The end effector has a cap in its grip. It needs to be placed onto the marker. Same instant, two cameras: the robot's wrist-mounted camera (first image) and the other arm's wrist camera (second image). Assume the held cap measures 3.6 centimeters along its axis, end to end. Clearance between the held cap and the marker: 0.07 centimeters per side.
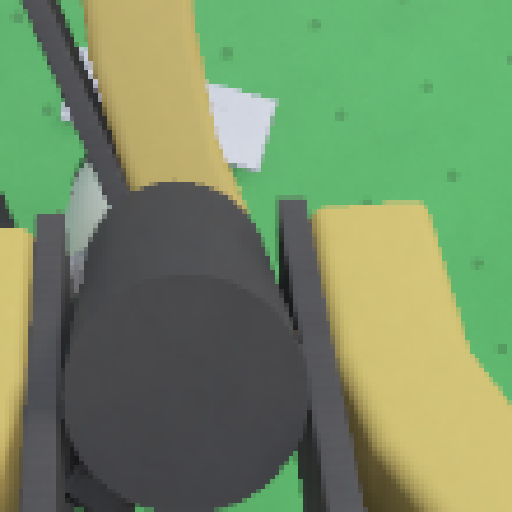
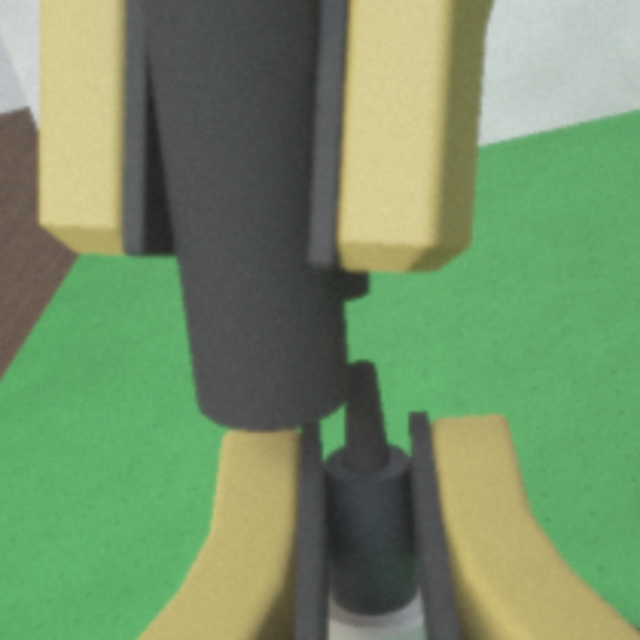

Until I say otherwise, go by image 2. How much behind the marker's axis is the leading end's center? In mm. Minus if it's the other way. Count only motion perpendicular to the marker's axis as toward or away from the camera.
-6
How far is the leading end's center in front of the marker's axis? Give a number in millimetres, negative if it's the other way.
6
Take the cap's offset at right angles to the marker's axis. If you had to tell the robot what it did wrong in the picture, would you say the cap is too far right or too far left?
I'd say it's too far left.
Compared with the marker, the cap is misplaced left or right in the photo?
Left
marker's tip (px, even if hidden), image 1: (115, 392)
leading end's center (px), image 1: (176, 271)
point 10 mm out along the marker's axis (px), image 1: (113, 428)
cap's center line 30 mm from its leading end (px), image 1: (183, 368)
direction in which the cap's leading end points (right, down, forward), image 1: [0.00, -0.21, 0.98]
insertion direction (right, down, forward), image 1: [0.00, -0.21, 0.98]
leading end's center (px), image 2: (274, 397)
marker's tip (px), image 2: (361, 366)
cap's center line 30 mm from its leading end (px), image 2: (236, 22)
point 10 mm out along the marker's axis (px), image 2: (355, 258)
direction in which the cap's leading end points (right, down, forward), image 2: [0.06, 0.85, 0.53]
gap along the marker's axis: 1 mm
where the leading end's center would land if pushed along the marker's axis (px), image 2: (274, 405)
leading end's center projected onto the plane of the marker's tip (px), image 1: (176, 269)
